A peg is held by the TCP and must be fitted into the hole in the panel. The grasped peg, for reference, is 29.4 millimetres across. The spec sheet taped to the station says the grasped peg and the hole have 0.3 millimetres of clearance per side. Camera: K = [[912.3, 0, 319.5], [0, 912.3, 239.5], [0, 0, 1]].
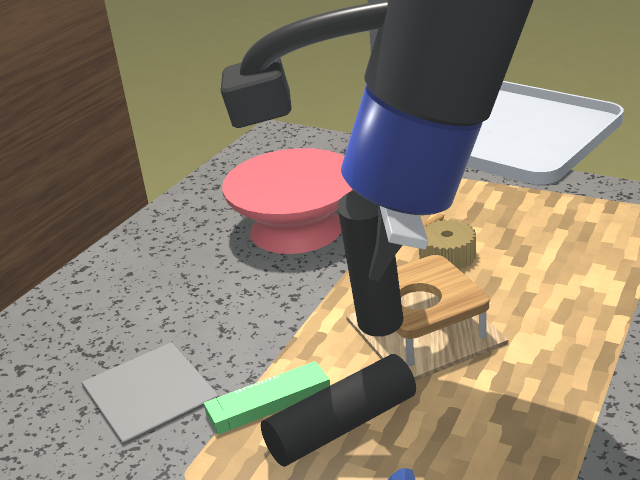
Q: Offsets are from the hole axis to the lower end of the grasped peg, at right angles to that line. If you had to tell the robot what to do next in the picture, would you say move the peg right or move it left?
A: I'd say move it right.

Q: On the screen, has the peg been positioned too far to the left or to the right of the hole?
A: It has been positioned too far to the left.

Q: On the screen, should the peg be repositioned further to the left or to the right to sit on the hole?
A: It should be repositioned further to the right.

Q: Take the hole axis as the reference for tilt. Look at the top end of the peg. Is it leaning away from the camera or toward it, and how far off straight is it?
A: Toward the camera, 8 degrees

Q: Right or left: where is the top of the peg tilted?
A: left

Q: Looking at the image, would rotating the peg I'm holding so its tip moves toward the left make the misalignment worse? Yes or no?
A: No

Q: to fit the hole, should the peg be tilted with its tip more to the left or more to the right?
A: left

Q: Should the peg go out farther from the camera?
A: Yes

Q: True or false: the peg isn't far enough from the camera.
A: True

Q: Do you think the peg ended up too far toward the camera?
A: Yes
